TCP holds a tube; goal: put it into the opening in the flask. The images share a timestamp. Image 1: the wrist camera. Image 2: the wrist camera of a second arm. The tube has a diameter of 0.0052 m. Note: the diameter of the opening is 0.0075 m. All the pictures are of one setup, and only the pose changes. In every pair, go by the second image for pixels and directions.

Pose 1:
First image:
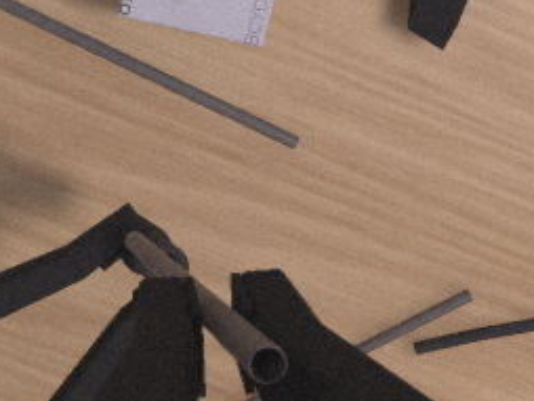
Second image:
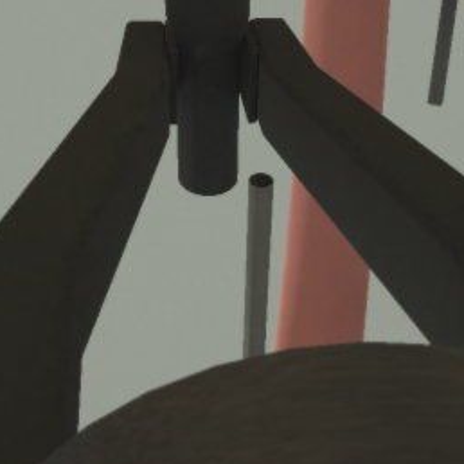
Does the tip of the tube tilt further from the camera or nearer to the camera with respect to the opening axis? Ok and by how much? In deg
0°
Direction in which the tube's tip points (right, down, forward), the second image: [-0.04, -0.86, -0.51]

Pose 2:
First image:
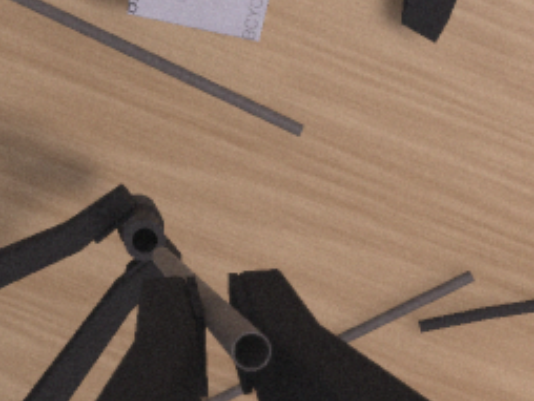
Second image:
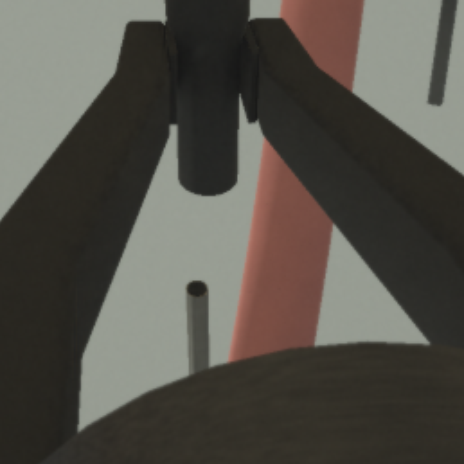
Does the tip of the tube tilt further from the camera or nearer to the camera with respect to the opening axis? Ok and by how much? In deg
3° nearer
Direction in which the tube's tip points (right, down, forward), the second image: [-0.06, -0.83, -0.56]

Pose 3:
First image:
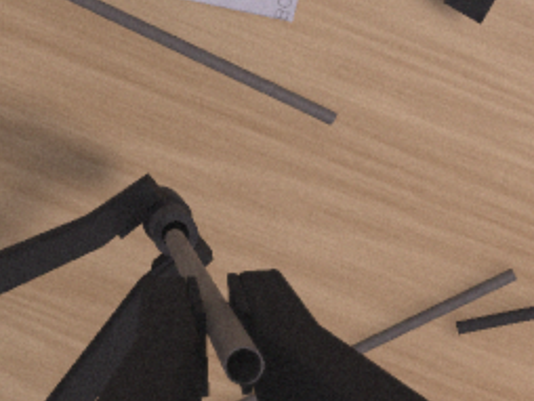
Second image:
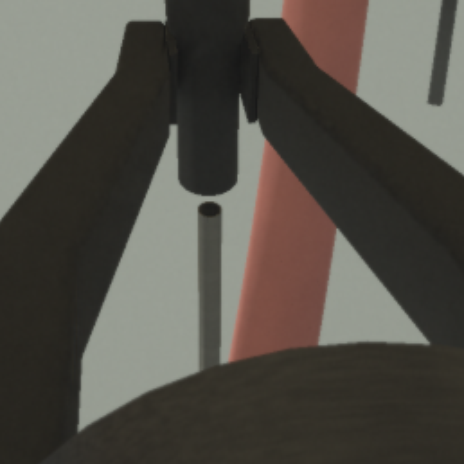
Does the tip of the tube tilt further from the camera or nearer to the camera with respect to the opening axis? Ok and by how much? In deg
0°
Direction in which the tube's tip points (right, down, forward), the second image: [-0.04, -0.86, -0.51]

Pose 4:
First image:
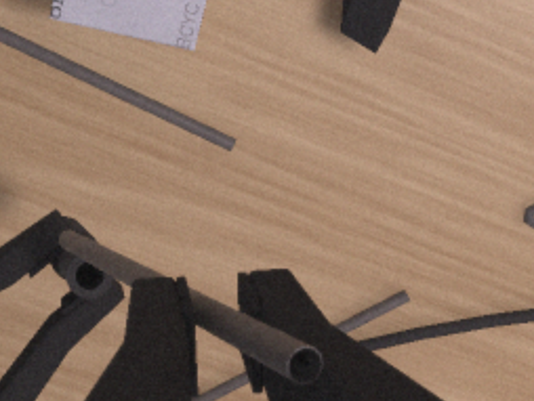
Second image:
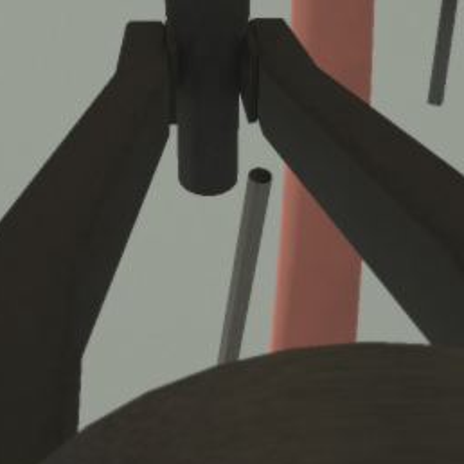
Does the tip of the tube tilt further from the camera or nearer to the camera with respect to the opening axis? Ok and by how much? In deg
5° nearer
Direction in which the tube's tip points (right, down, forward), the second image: [0.04, -0.80, -0.59]

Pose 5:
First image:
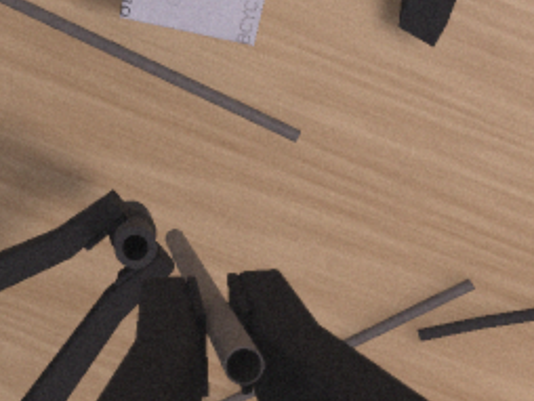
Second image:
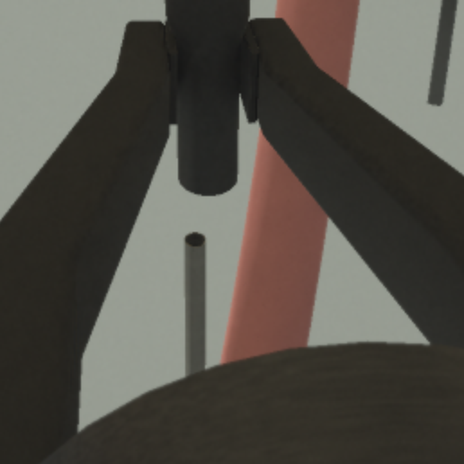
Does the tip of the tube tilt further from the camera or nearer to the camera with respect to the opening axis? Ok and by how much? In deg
0°
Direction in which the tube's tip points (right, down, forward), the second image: [-0.04, -0.86, -0.51]
